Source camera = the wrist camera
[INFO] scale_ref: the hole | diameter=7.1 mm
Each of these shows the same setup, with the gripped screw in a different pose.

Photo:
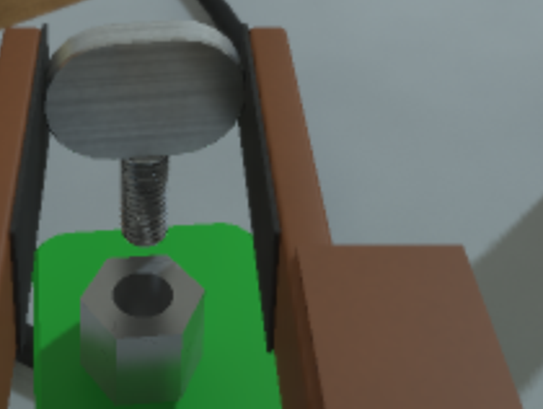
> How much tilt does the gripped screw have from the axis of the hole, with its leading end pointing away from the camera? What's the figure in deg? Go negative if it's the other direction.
5.9

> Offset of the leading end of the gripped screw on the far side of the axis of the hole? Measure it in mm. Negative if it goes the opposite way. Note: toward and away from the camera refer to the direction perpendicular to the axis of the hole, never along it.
8.8

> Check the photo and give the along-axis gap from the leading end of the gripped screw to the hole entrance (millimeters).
1.8 mm

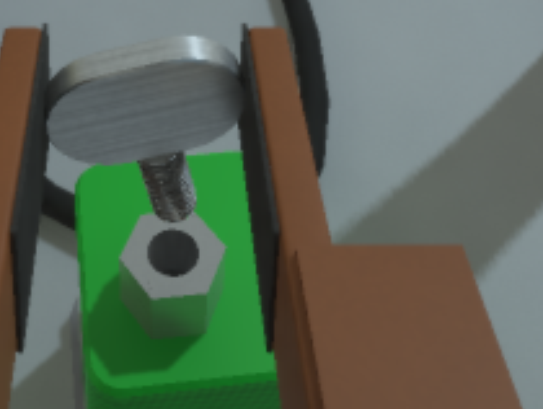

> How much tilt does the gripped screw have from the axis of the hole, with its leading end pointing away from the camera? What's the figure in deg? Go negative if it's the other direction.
5.5

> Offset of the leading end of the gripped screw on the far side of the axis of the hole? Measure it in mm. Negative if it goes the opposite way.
-1.2

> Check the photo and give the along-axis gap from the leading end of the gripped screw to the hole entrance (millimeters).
12.1 mm

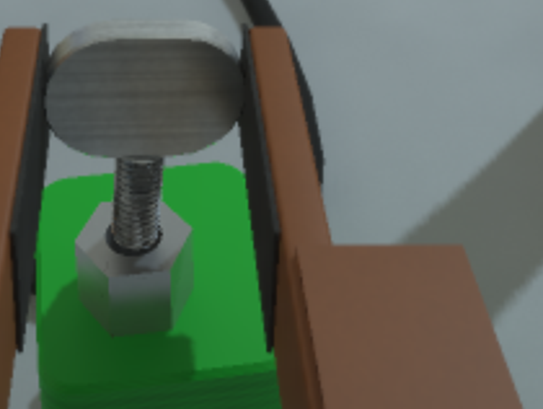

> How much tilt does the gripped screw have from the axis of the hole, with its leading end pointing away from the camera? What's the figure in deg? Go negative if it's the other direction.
0.3

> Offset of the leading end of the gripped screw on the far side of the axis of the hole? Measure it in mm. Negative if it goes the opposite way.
-0.4

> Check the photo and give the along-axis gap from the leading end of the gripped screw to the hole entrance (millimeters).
0.6 mm
